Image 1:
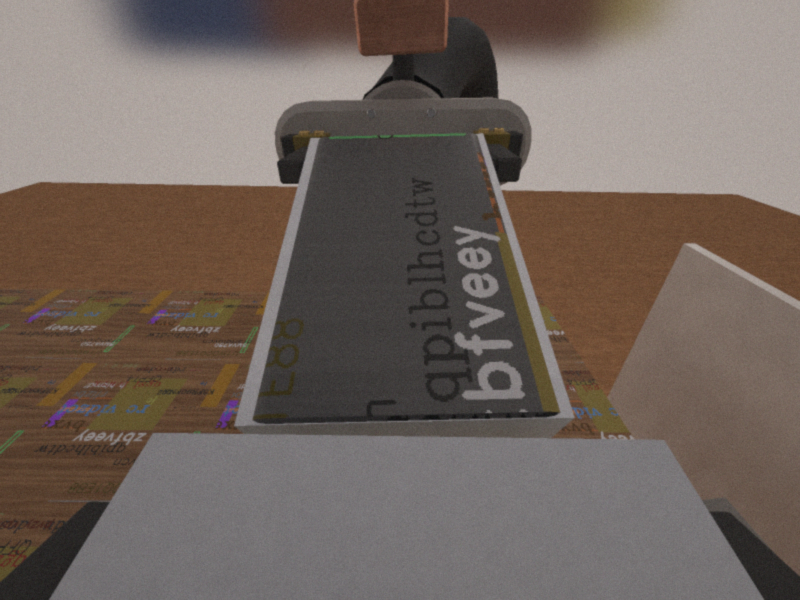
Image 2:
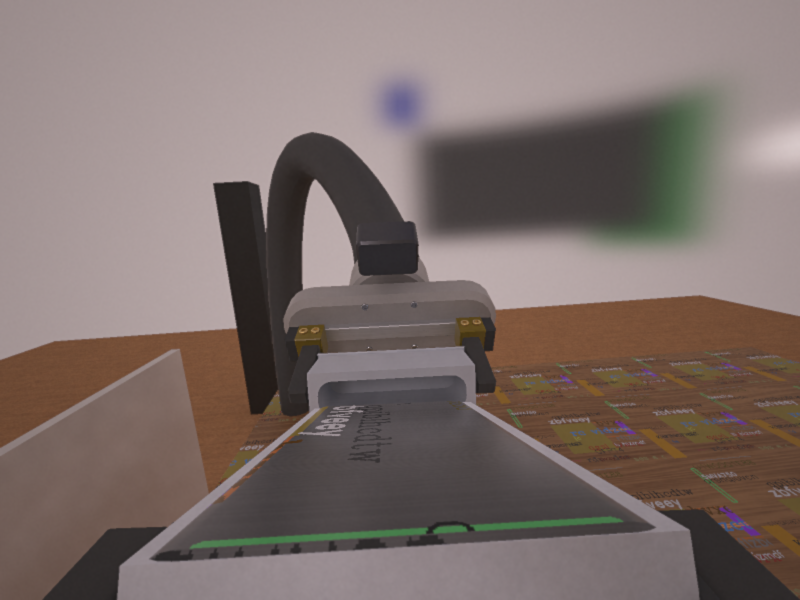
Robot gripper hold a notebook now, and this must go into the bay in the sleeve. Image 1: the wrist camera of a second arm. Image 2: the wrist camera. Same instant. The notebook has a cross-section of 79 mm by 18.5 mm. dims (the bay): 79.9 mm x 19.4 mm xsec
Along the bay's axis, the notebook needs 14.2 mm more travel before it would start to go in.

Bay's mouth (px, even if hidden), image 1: (405, 475)
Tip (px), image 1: (406, 432)
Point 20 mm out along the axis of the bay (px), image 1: (405, 393)
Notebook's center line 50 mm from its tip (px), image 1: (402, 279)
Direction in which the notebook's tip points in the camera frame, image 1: [0.02, 0.80, -0.60]
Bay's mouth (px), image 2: (392, 395)
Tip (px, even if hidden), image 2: (392, 422)
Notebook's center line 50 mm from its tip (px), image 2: (396, 450)
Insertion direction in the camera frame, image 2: [-0.02, -0.11, 0.99]
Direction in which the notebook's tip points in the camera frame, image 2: [-0.04, 0.15, 0.99]
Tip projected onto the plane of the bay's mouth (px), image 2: (392, 410)
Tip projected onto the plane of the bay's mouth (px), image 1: (406, 492)
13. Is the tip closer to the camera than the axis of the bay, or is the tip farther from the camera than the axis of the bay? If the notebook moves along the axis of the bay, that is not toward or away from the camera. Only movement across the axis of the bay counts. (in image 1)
Farther
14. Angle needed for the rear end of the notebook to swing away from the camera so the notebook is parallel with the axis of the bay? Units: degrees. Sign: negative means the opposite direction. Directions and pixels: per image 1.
+14.7
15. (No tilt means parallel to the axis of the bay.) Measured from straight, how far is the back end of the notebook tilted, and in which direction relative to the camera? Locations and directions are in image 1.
14.7°, toward the camera
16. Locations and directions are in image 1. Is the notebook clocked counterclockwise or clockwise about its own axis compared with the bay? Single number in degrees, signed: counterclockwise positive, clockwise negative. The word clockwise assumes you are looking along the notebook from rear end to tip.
-1.1
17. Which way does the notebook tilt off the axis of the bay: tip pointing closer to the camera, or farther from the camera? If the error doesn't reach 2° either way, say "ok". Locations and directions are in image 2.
Farther
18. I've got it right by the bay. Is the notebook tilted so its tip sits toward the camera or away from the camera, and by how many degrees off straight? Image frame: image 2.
Tip away from the camera, 14.7°
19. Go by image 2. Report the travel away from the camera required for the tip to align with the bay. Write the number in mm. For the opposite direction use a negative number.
-8
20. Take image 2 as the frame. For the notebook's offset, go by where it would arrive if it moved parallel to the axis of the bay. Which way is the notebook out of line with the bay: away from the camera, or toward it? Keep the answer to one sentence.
It is out of line away from the camera.
